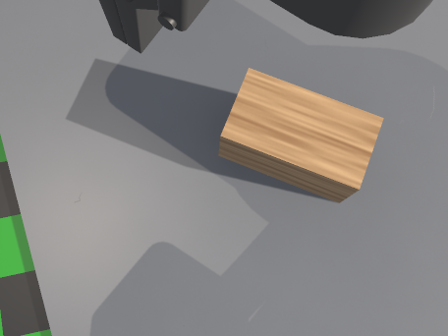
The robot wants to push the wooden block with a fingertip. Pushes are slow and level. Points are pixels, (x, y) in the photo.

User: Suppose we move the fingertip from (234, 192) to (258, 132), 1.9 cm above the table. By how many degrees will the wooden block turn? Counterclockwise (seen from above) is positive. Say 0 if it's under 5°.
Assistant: -27
